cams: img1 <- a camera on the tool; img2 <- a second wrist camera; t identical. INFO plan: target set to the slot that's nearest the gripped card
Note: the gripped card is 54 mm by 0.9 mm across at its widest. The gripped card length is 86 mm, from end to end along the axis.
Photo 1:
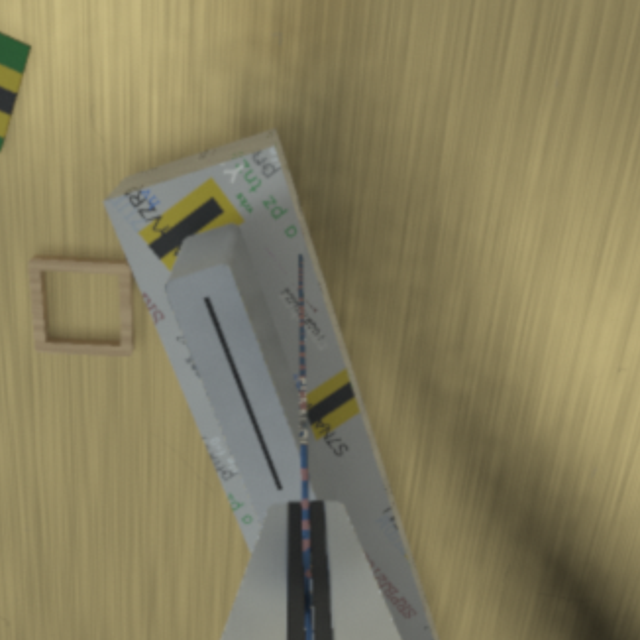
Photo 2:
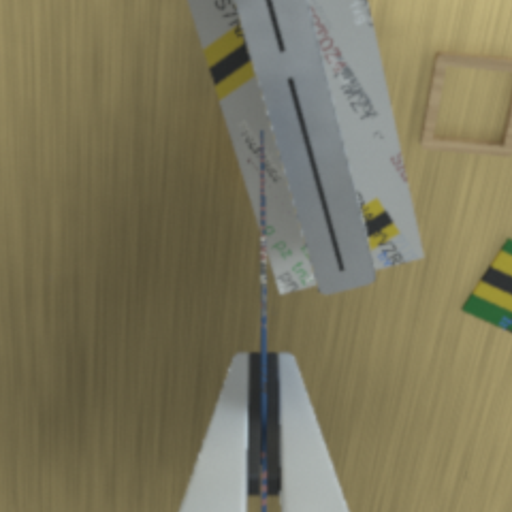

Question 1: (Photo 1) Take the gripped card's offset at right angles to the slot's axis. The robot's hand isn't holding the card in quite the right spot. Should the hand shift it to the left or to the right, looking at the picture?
It should shift it to the left.
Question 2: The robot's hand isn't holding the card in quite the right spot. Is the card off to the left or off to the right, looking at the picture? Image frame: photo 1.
It's off to the right.
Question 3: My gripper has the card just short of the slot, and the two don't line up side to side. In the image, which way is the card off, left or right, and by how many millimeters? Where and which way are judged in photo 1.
Right, 14 mm
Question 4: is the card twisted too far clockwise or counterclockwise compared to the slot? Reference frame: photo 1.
clockwise
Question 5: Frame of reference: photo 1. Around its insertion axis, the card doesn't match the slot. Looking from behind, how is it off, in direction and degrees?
Clockwise by 16°
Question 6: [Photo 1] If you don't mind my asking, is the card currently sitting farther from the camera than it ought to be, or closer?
closer
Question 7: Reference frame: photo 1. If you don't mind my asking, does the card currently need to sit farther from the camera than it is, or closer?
farther
